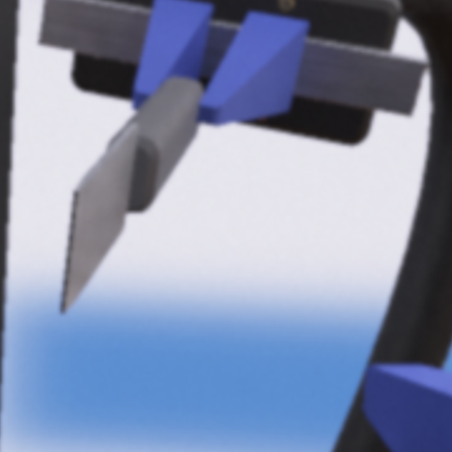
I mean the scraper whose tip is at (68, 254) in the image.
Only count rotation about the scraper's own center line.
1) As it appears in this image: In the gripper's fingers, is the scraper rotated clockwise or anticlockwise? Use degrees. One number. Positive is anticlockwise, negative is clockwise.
2
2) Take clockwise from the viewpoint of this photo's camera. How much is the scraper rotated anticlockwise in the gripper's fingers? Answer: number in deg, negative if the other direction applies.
2
